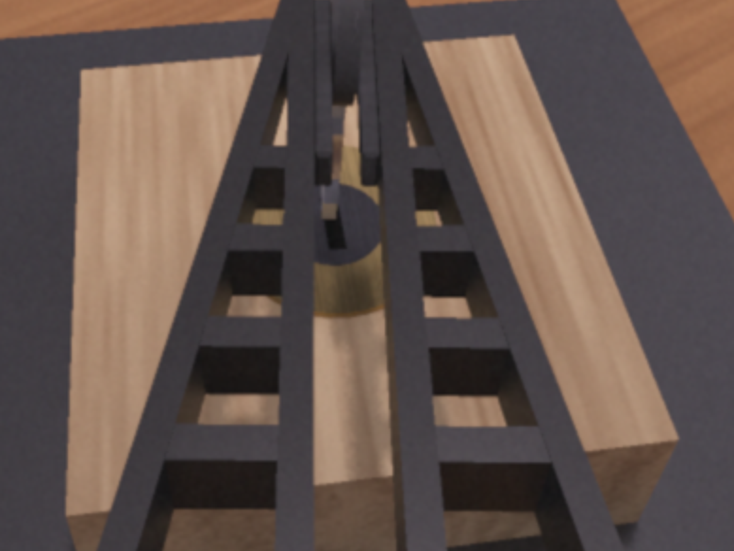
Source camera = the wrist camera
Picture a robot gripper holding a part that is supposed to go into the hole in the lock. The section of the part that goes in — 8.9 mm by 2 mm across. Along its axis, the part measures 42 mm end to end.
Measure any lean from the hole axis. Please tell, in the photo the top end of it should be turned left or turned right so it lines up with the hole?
left
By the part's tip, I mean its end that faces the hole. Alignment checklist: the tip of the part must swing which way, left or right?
right
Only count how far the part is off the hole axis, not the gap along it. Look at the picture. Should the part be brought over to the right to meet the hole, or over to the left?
right
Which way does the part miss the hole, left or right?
left
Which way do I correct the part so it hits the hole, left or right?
right
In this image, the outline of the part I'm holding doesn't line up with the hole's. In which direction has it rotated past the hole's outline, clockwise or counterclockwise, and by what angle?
Clockwise, 7.9°.
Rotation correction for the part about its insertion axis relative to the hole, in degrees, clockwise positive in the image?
-7.9
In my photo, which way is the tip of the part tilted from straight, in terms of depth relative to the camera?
Toward the camera
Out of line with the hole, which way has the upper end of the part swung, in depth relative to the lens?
Away from the lens
